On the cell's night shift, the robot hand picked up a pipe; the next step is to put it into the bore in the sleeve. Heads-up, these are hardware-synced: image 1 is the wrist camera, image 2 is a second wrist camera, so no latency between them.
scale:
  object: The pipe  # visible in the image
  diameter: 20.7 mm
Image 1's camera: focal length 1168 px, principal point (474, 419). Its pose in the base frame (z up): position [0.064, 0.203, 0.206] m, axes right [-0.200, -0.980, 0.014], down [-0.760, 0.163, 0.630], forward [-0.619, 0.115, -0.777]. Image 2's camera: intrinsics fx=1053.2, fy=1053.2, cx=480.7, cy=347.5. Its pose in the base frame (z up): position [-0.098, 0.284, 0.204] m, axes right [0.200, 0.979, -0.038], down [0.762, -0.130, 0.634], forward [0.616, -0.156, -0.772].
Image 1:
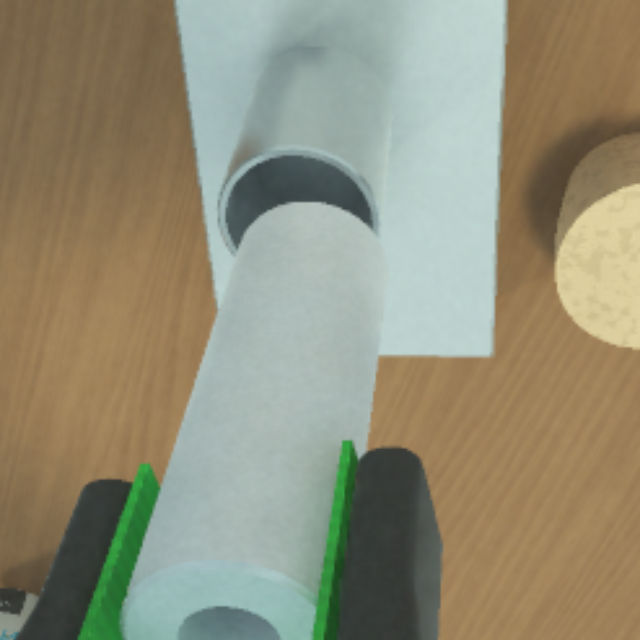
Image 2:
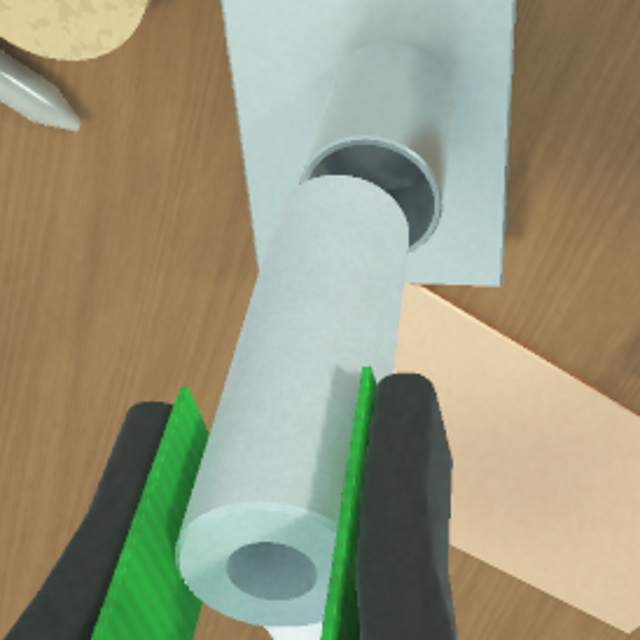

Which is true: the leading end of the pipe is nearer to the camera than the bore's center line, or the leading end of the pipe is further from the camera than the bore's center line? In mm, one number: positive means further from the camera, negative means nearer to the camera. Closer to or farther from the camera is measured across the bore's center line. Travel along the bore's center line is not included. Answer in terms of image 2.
-0.2

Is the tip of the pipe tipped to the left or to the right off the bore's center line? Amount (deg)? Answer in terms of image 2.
left, 1°
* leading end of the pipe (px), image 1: (313, 268)
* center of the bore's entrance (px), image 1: (299, 222)
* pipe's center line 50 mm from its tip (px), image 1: (256, 524)
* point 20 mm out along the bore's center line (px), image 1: (283, 298)
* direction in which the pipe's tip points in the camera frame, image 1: [0.01, -0.63, 0.77]
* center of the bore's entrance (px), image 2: (370, 202)
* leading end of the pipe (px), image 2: (342, 233)
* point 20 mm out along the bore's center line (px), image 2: (354, 273)
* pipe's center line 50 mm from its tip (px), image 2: (293, 466)
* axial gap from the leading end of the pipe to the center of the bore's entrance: 11.0 mm
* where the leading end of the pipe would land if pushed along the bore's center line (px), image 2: (351, 196)
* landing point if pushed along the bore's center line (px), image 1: (320, 228)
